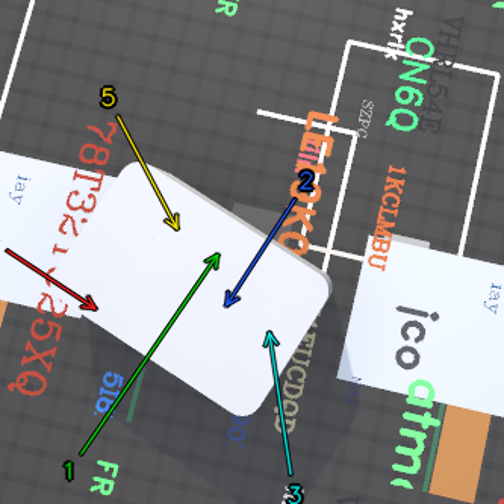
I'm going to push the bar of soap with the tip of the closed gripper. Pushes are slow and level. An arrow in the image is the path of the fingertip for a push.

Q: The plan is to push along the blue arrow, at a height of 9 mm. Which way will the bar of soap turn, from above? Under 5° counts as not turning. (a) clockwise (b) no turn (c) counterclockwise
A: a
